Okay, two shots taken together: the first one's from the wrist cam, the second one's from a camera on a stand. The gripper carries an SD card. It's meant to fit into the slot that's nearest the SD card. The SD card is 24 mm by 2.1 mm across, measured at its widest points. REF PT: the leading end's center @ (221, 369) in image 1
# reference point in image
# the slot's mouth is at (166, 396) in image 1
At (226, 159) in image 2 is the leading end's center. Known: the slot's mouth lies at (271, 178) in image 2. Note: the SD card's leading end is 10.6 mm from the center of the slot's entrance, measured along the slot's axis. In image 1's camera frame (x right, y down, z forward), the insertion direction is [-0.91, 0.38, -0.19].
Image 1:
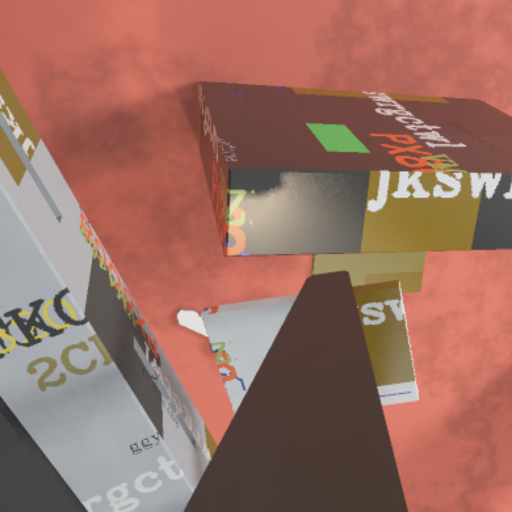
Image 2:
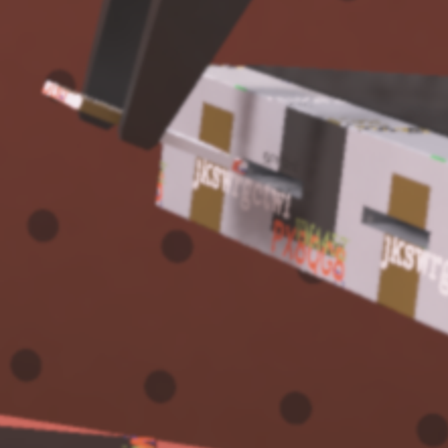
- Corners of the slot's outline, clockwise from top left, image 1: (133, 336), (195, 439), (196, 451), (133, 346)
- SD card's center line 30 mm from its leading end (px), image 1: (397, 344)
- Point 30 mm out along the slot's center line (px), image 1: (328, 324)
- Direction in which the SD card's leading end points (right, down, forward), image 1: [-0.99, 0.14, 0.02]
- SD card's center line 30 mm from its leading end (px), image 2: (72, 99)
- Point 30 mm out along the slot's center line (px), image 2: (114, 171)
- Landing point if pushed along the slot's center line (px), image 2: (281, 162)
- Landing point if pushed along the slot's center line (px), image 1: (159, 396)
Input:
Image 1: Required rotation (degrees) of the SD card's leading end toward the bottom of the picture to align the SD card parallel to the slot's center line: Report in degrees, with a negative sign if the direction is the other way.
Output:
16
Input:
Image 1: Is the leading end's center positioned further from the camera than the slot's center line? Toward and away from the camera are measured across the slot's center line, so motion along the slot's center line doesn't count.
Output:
No
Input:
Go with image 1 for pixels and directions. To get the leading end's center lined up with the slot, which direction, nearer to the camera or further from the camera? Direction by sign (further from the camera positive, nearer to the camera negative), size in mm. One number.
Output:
4.4
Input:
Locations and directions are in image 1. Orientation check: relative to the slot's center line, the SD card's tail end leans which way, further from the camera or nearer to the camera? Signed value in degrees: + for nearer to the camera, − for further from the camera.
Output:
10
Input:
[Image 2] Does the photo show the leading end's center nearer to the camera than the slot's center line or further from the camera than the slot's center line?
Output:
Nearer
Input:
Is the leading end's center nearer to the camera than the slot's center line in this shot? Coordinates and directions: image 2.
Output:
Yes
